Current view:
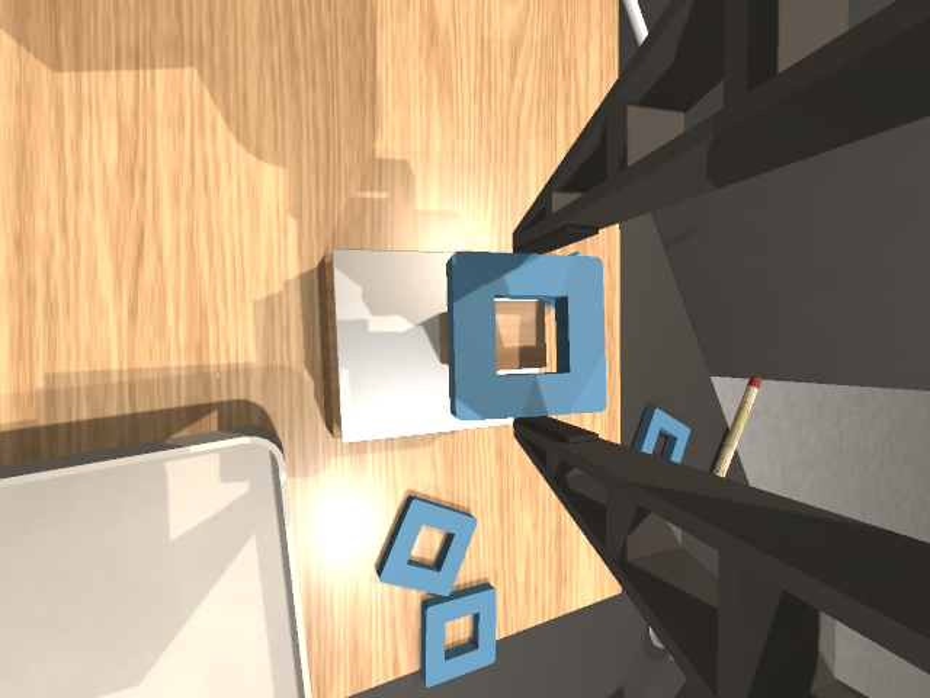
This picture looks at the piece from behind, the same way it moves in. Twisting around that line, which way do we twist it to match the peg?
Counterclockwise.
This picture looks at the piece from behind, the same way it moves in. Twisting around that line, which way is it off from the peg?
Clockwise.
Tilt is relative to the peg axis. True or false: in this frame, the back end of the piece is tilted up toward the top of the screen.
True
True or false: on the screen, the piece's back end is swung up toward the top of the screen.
True
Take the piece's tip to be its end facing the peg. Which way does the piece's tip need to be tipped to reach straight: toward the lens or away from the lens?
Toward the lens, by 3°.
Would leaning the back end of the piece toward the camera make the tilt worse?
Yes
